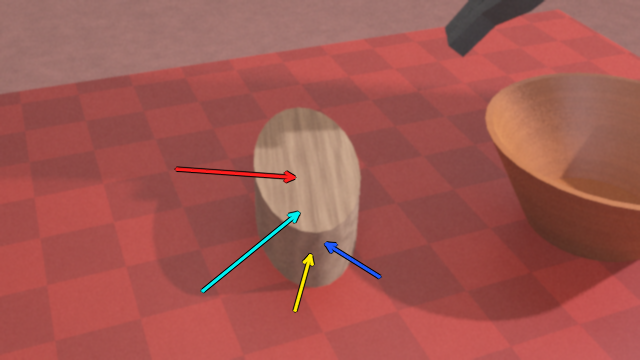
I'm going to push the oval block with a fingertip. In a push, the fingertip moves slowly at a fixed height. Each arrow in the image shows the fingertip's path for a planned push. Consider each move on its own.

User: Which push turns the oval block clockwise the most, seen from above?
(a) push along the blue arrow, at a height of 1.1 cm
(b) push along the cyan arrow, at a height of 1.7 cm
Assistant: (a)

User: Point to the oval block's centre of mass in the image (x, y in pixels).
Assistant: (305, 189)
